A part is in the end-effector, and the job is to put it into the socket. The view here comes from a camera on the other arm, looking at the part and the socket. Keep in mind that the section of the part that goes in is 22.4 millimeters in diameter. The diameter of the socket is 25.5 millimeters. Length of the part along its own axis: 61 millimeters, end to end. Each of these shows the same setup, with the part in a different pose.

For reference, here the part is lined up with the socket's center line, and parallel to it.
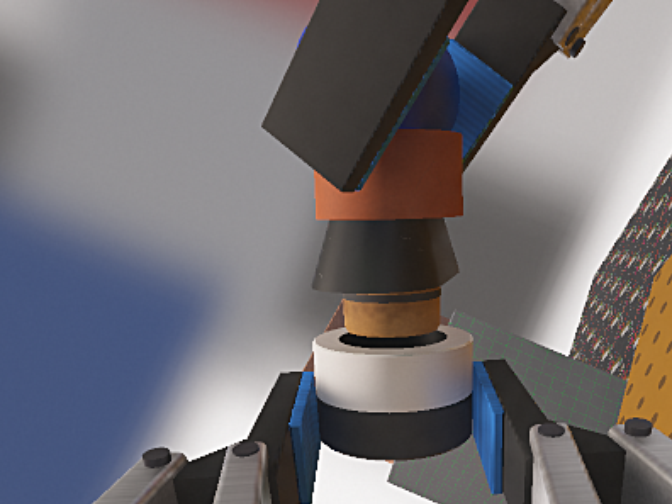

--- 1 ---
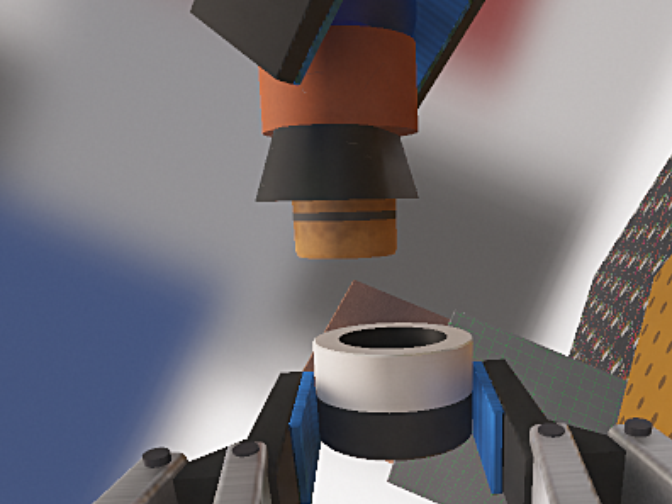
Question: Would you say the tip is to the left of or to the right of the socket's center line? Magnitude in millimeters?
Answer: left, 9.8 mm

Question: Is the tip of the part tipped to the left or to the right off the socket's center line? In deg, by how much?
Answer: 0.0°

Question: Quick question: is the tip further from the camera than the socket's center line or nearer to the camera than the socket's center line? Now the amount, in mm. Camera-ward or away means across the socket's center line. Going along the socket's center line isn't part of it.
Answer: nearer, 2.2 mm

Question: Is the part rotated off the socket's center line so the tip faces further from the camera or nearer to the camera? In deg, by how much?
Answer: 0.0°

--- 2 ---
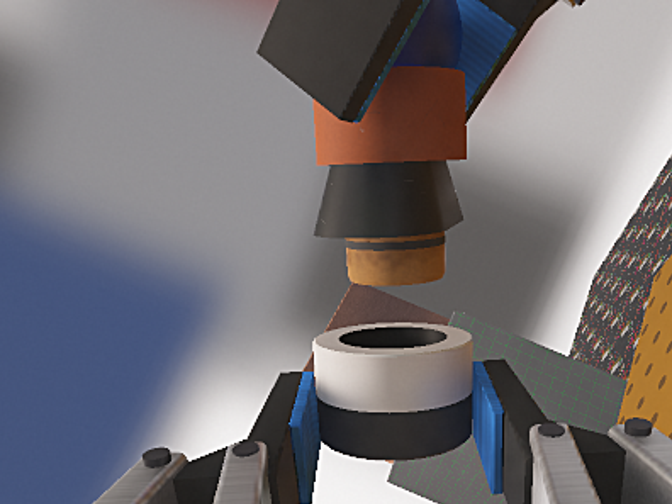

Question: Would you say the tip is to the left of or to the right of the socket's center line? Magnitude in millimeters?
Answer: right, 1.3 mm

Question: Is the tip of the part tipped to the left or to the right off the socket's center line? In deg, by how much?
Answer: right, 1.0°

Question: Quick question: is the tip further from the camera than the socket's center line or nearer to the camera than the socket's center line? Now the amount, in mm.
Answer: further, 1.5 mm

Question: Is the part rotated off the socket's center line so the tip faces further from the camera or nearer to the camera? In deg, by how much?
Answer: further, 2.6°

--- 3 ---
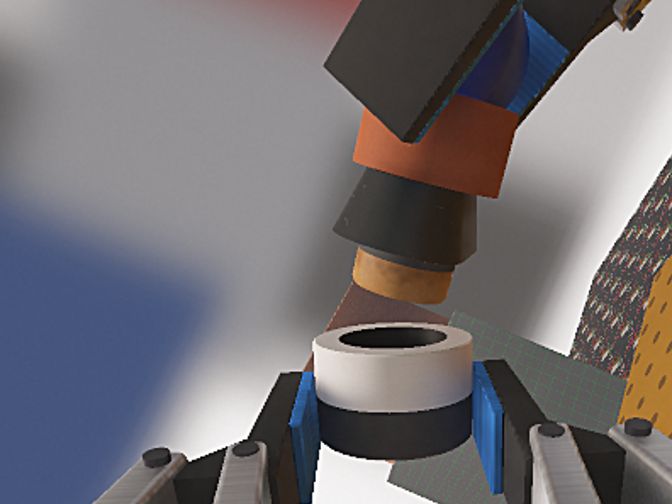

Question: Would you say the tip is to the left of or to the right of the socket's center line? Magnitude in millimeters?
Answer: right, 1.6 mm

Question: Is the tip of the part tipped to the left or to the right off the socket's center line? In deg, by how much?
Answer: left, 14.9°

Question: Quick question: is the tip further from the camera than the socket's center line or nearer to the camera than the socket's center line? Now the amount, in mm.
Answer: further, 1.3 mm

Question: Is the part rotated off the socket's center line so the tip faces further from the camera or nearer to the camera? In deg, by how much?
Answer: further, 5.0°

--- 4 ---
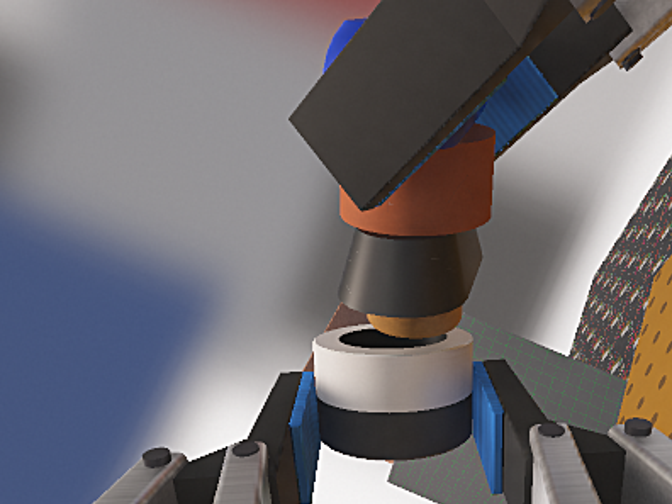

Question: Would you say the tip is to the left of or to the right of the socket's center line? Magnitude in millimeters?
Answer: right, 5.1 mm

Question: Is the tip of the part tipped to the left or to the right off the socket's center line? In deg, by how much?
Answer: left, 1.4°

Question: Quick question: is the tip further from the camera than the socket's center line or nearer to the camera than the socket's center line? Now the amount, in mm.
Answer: further, 2.7 mm

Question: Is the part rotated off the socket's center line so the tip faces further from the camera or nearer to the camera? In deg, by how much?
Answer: further, 14.6°

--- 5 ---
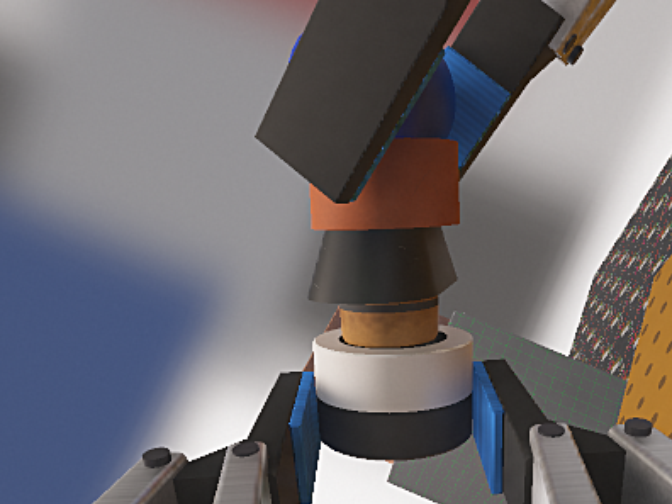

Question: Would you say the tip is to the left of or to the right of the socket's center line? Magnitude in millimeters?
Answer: left, 0.6 mm

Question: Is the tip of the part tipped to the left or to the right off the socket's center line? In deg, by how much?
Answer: right, 0.6°

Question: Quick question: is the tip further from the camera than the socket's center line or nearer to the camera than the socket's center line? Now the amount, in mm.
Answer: nearer, 1.9 mm

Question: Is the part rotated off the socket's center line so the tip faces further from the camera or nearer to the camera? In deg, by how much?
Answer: nearer, 0.3°

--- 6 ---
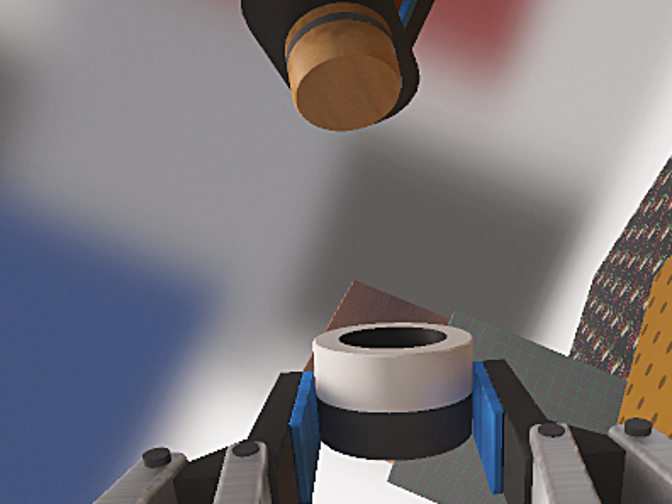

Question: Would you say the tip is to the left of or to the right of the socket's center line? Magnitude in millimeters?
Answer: left, 7.9 mm

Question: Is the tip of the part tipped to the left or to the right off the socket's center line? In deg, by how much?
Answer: right, 8.0°

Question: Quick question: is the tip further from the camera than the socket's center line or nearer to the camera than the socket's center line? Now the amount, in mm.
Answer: nearer, 5.4 mm

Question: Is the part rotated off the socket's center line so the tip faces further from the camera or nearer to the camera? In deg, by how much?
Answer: nearer, 32.4°

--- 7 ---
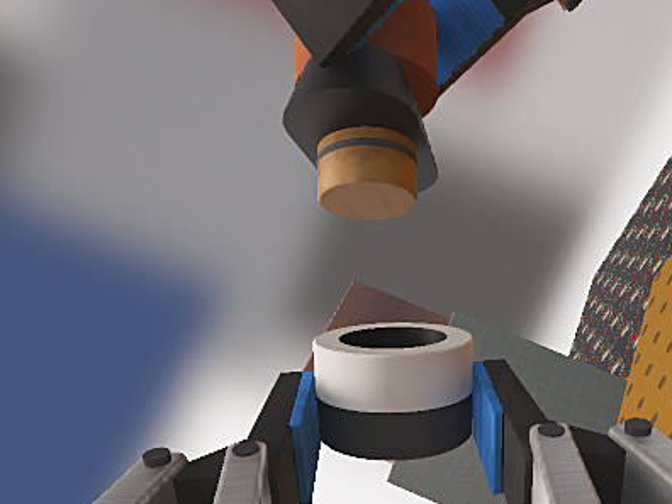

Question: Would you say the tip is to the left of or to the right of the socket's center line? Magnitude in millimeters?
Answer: left, 4.8 mm

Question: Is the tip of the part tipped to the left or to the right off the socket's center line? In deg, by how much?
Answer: left, 1.4°

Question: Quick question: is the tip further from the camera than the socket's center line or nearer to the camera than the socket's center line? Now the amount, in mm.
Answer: further, 2.1 mm

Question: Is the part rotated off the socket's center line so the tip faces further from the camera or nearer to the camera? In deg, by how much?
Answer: nearer, 22.9°
